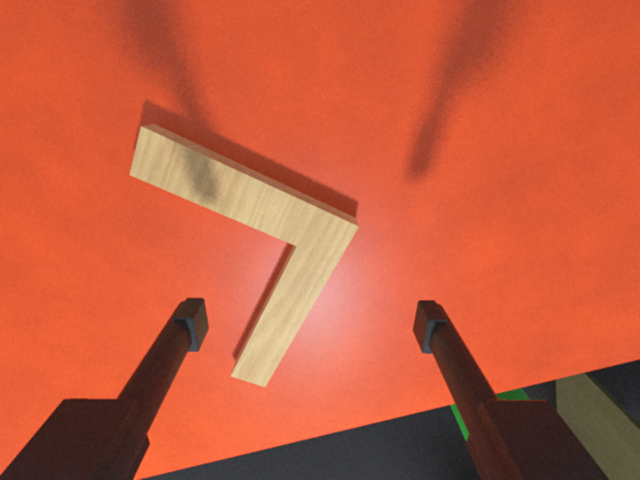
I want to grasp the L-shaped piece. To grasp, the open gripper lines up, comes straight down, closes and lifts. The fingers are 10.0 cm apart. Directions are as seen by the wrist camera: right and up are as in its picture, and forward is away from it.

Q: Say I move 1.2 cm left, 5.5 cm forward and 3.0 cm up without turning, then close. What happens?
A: It's held firmly, and lifts cleanly.

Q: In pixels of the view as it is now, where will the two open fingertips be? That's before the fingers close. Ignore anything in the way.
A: (219, 247) and (370, 250)

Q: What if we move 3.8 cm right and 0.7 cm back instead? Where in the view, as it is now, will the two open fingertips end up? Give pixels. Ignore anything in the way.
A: (284, 317) and (501, 319)

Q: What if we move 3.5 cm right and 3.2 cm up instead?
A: (279, 245) and (485, 248)

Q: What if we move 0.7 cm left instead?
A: (193, 313) and (400, 315)
